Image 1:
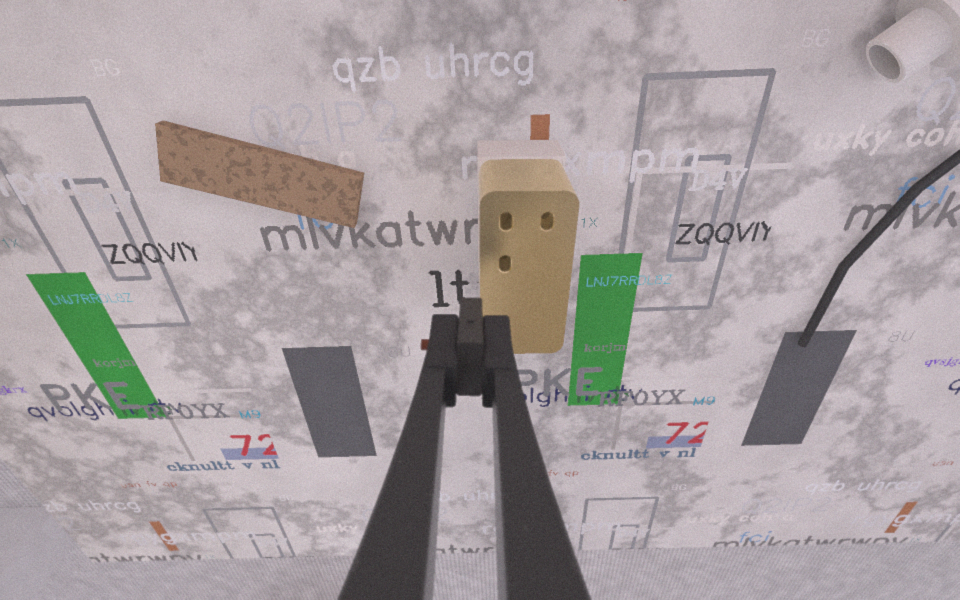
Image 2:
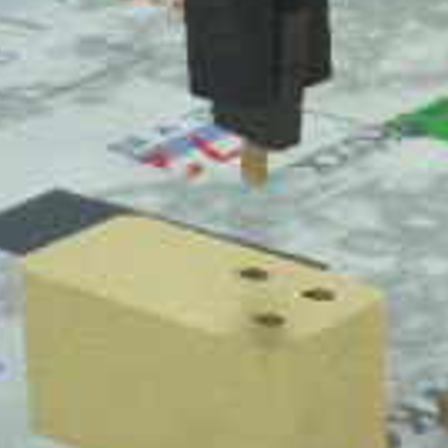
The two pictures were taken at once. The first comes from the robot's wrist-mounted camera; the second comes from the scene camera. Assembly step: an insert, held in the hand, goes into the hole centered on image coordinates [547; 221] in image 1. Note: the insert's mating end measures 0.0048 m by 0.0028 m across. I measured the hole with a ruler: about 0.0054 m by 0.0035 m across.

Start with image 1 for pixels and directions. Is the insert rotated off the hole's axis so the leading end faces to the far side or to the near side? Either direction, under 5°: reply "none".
far side
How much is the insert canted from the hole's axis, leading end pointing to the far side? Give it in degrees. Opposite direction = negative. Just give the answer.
7
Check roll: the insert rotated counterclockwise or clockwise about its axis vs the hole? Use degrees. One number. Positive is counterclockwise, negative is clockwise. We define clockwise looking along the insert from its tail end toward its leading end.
-2
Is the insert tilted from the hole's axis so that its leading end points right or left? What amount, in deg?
left, 1°
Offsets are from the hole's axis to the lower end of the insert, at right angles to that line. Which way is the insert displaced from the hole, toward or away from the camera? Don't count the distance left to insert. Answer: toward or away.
away
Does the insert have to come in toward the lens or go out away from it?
in
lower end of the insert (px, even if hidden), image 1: (471, 307)
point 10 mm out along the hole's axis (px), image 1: (551, 237)
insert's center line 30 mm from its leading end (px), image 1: (469, 368)
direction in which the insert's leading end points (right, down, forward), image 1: [-0.01, -0.44, 0.90]
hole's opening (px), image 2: (268, 319)
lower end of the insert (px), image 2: (253, 180)
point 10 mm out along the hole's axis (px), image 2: (265, 256)
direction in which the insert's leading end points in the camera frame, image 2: [-0.07, 0.90, 0.42]
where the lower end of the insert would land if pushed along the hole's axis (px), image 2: (256, 241)
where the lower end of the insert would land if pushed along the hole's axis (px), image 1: (471, 288)
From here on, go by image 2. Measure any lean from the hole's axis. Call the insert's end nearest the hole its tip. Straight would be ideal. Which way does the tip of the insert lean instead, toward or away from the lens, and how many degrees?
Away from the lens, 5°
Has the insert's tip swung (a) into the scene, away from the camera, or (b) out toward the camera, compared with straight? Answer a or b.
a
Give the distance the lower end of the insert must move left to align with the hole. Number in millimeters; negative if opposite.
-1.3
